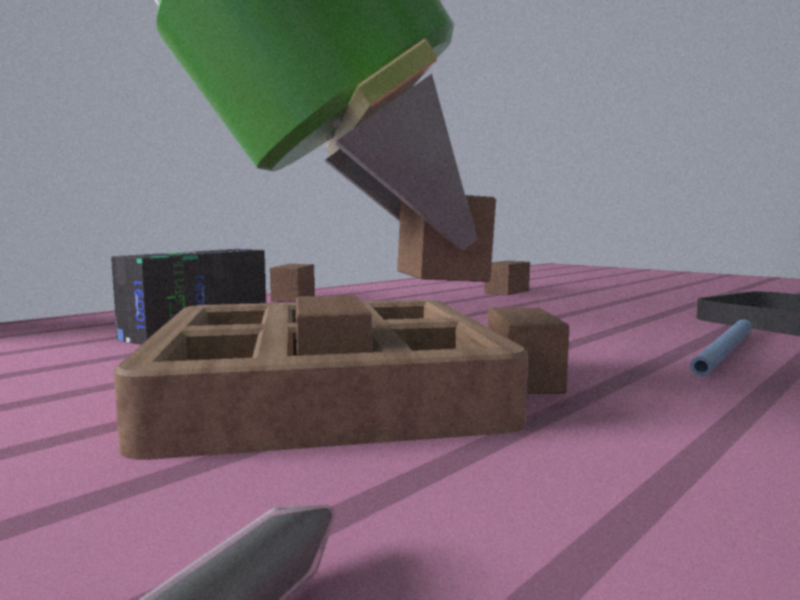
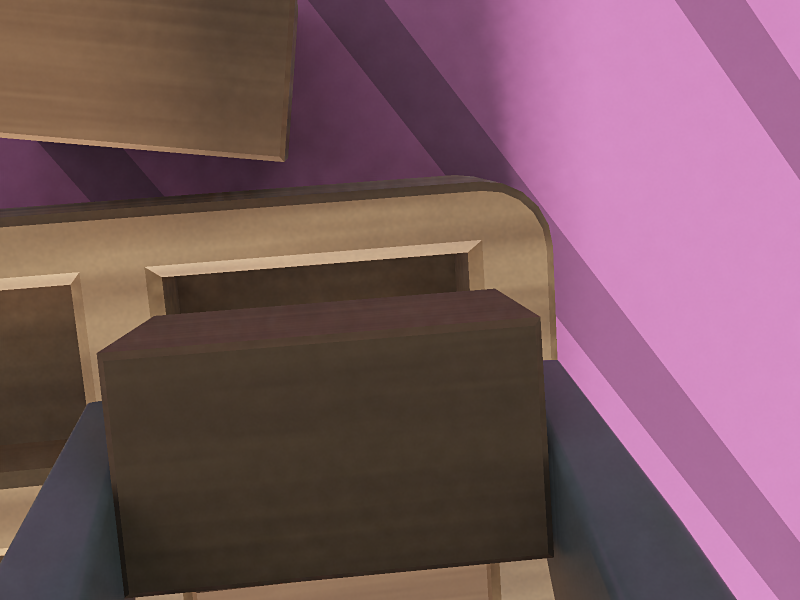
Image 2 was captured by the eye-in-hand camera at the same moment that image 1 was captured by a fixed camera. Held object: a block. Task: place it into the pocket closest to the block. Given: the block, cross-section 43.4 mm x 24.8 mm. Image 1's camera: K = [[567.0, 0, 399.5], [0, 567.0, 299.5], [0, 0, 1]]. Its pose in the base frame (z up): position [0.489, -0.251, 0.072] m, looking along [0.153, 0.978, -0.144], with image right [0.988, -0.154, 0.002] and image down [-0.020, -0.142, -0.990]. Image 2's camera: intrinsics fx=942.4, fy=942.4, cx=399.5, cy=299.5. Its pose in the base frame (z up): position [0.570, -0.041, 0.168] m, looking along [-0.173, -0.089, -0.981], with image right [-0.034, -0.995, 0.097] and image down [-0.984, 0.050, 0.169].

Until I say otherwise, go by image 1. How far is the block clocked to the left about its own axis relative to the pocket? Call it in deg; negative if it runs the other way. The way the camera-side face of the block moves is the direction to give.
0.0
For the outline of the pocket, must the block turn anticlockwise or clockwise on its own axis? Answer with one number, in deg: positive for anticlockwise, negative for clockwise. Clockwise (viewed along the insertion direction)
0.0
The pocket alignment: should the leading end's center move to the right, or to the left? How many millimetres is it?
Left, 0.1 mm
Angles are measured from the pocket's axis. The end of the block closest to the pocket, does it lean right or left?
It leans left.
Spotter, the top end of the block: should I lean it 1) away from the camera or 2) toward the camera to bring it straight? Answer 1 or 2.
2
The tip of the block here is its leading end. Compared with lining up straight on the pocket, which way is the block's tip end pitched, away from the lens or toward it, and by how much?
Toward the lens, 2.7°
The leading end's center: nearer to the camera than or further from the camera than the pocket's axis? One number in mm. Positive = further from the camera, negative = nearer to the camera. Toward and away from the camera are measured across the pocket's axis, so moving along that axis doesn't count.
-0.8
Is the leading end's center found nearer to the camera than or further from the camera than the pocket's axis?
Nearer
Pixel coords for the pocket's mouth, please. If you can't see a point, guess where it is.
(438, 334)
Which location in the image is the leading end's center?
(439, 276)
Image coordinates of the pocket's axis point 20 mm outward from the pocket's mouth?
(439, 282)
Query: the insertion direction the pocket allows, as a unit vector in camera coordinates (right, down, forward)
[0.00, 0.99, 0.14]
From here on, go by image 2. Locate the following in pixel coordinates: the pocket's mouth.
(324, 356)
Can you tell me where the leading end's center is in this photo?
(334, 396)
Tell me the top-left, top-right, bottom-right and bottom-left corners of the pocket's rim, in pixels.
(159, 279), (469, 253), (479, 430), (180, 459)
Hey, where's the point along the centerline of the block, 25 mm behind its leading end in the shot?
(332, 448)
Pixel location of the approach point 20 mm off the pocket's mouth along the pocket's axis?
(327, 391)
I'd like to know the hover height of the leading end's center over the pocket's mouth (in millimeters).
22.4 mm
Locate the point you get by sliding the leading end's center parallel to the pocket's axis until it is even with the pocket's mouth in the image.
(330, 357)
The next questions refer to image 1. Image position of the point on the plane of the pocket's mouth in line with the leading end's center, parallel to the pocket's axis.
(438, 334)
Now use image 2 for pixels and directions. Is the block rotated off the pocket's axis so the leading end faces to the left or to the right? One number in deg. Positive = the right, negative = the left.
2.1
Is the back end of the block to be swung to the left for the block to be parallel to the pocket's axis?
No
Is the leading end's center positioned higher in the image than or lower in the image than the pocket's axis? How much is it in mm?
0.0 mm
